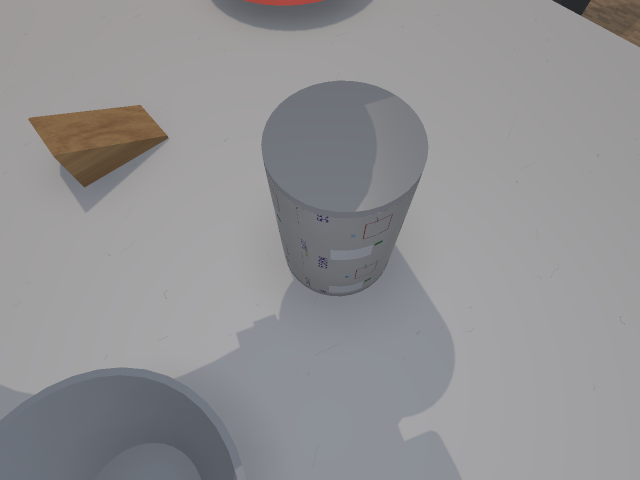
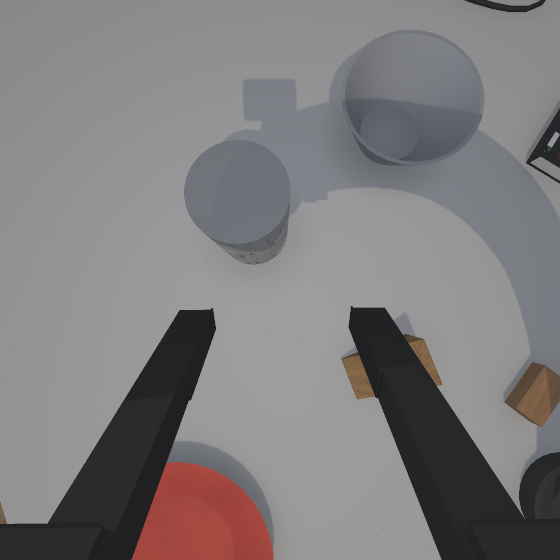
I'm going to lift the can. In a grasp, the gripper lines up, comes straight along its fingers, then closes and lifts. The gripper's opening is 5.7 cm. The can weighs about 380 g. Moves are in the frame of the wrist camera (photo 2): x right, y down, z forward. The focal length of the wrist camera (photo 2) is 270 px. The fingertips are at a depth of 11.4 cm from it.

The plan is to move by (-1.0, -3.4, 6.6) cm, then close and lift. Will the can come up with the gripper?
No

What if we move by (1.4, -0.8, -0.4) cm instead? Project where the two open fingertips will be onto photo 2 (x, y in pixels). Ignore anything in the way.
(246, 301) and (386, 299)

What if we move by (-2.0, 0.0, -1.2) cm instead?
(154, 323) and (305, 321)

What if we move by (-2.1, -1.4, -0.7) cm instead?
(156, 285) and (300, 283)

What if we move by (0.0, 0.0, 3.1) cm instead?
(228, 310) and (334, 308)

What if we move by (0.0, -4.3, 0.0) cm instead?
(214, 216) and (349, 214)

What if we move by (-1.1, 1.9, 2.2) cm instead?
(202, 349) and (315, 348)

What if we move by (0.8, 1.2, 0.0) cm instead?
(234, 347) and (369, 345)

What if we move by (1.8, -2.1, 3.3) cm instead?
(263, 272) and (367, 270)
